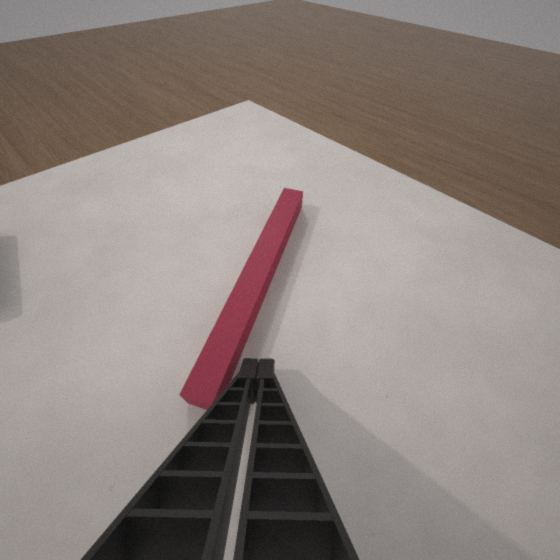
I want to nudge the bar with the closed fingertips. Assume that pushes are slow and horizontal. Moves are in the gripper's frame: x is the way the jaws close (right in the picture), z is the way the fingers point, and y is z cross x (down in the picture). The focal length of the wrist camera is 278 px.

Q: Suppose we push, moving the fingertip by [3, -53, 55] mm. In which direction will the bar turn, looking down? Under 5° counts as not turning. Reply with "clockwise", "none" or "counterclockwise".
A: none

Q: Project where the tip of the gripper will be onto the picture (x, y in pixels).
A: [269, 260]

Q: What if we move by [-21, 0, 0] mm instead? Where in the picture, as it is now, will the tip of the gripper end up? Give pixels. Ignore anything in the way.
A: [219, 369]

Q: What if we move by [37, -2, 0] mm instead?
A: [329, 367]

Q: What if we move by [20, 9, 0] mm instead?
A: [296, 386]

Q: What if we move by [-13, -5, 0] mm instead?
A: [233, 360]

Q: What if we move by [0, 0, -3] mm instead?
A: [257, 373]
